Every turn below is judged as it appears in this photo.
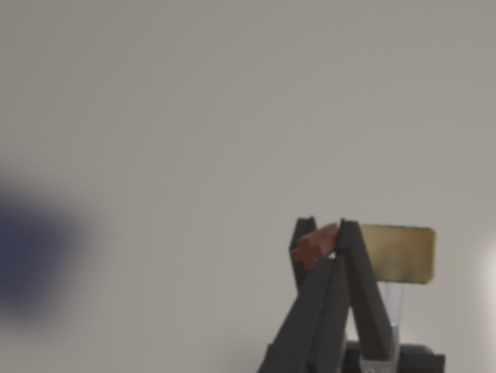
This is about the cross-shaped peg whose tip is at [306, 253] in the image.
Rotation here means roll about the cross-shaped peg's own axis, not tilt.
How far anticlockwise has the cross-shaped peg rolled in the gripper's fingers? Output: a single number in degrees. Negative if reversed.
16
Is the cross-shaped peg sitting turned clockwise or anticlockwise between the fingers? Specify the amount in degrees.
anticlockwise, 16°
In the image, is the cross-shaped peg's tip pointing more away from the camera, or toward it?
toward
